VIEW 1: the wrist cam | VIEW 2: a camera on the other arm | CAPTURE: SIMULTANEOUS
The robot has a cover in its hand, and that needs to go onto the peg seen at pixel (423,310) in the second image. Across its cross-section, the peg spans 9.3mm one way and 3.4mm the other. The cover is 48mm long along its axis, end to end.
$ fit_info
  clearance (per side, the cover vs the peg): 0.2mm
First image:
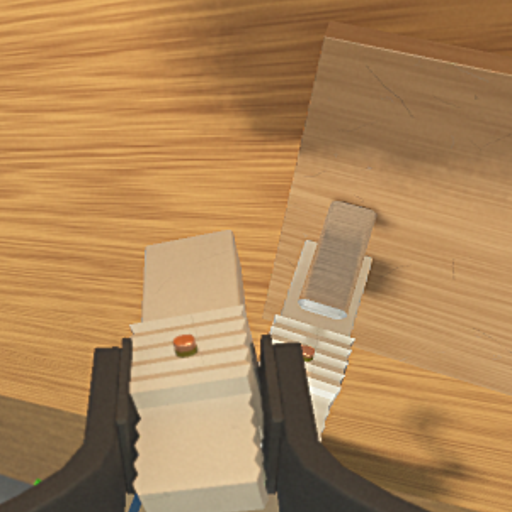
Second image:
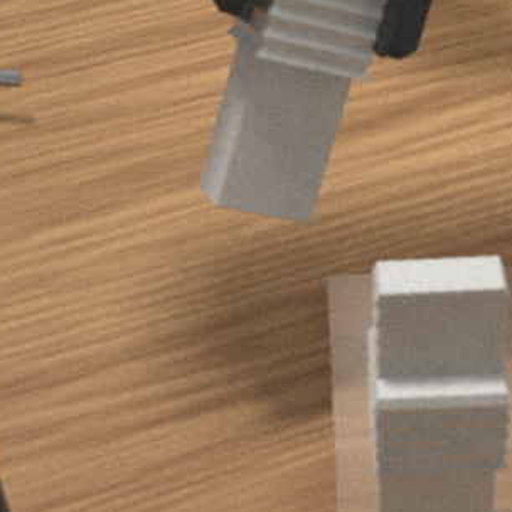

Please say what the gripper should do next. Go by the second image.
Swing the cover's back end 19° left and 22° toward the camera, pivoting on its leading end. Turn it 17° clockwise, as seen from its back end. Move the cover 23.3 mm right and 17.1 mm toward the camera. Then slide it straight on.

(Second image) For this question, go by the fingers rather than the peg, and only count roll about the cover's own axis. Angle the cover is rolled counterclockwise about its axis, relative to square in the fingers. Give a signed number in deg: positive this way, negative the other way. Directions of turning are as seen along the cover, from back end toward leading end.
11
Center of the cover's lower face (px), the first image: [193, 257]
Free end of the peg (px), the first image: [321, 312]
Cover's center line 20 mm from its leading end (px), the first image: [196, 339]
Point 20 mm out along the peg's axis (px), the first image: [291, 407]
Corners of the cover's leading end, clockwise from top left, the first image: [144, 245], [232, 227], [241, 268], [157, 284]
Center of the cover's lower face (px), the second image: [253, 205]
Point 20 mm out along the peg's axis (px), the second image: [425, 191]
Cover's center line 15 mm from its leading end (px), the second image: [282, 105]
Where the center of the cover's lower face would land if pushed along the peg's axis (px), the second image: [256, 241]
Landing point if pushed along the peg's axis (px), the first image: [205, 227]
